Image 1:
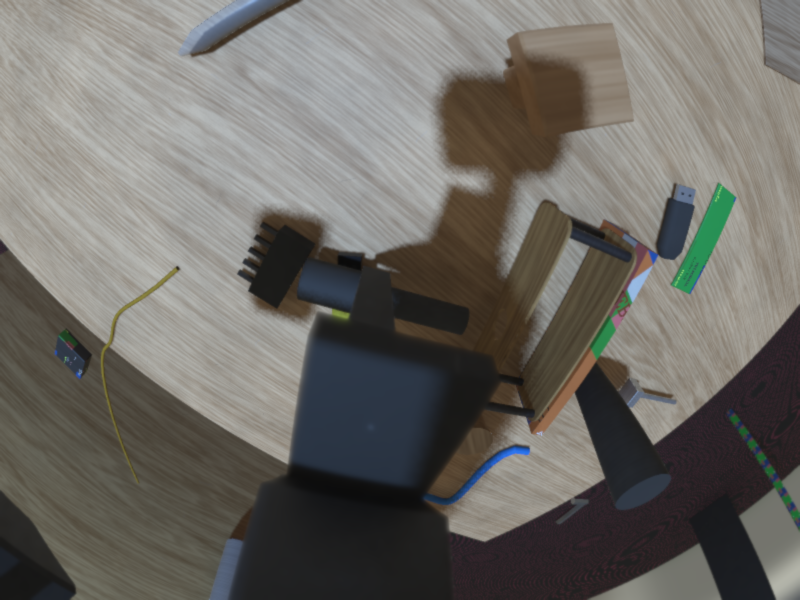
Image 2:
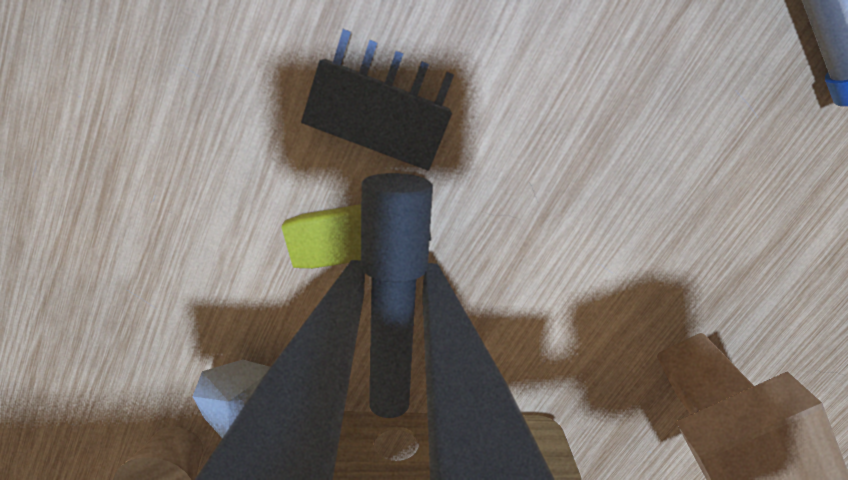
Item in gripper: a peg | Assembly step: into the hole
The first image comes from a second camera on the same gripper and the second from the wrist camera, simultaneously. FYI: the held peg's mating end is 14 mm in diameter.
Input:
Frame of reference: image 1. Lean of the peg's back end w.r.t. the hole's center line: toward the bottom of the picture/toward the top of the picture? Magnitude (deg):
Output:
0°
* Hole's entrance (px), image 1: [499, 324]
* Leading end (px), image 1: [463, 321]
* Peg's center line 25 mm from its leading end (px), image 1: [415, 308]
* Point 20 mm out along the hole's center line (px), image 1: [463, 314]
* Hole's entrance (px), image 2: [396, 443]
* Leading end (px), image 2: [389, 403]
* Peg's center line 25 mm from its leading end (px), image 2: [391, 343]
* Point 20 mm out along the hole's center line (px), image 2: [398, 399]
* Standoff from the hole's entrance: 18.7 mm
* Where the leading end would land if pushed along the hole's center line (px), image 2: [388, 445]
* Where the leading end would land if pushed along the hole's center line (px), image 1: [497, 330]
